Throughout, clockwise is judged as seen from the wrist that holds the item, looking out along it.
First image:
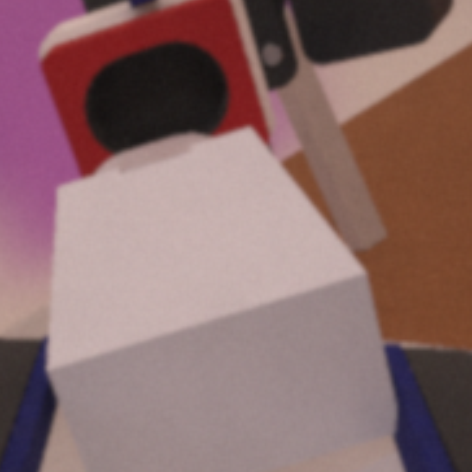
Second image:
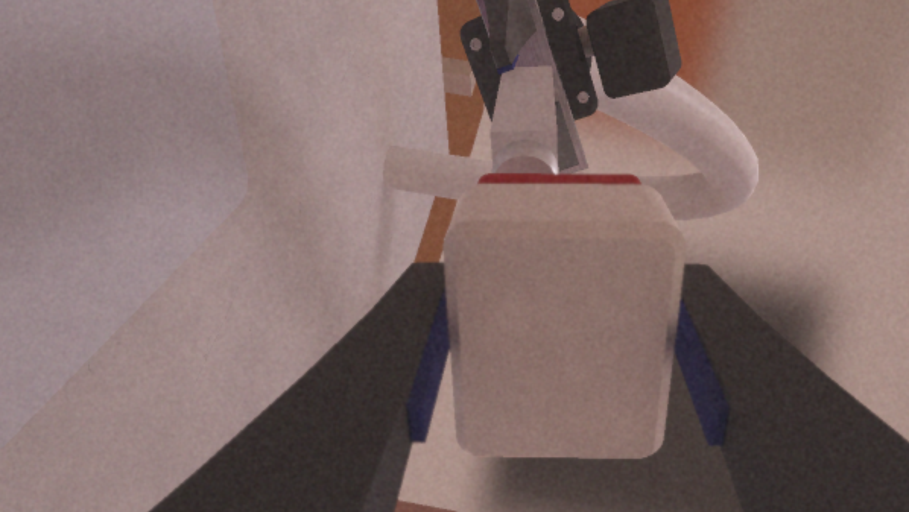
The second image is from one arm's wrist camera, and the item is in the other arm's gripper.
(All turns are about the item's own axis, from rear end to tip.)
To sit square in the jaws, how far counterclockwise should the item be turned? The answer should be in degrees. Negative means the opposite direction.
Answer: -17
